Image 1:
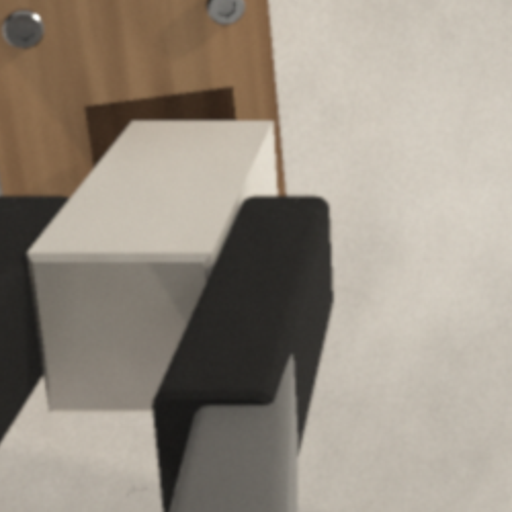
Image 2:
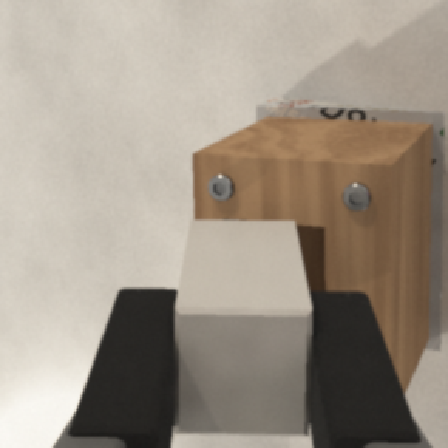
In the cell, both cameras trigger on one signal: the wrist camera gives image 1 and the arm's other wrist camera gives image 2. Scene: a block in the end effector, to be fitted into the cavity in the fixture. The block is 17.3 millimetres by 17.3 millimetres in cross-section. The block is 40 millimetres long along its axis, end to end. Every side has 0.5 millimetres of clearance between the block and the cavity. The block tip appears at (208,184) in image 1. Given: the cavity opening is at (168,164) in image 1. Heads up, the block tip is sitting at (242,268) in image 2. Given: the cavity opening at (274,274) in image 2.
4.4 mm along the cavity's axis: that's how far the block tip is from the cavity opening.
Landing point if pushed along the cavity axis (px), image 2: (250,261)
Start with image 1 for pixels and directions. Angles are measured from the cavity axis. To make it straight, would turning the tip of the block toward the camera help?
Yes
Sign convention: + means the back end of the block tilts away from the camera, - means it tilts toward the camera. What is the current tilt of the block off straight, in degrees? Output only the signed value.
-6
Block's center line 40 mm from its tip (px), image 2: (242,374)
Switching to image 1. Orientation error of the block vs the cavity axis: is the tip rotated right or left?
Right
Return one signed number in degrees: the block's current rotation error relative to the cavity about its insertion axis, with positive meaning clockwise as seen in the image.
2
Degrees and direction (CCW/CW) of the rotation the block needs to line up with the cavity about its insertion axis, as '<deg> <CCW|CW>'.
2 CCW
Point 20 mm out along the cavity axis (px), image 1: (192,222)
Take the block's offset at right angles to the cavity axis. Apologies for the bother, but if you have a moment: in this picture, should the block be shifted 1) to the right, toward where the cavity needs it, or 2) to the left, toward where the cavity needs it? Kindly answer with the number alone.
2
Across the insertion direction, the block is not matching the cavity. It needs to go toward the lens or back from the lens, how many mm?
Toward the lens, 2.9 mm.
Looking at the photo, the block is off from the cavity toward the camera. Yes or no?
No
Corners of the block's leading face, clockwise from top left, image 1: (139,124), (268,124), (276,243), (150,243)
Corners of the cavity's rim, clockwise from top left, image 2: (223,218), (325,227), (325,330), (225,318)
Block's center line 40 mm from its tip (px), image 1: (126,337)
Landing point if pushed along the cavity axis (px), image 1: (203,173)
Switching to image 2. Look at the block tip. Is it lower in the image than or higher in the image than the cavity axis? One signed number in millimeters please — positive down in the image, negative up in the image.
-1.8
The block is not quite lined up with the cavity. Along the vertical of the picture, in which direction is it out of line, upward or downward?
Upward
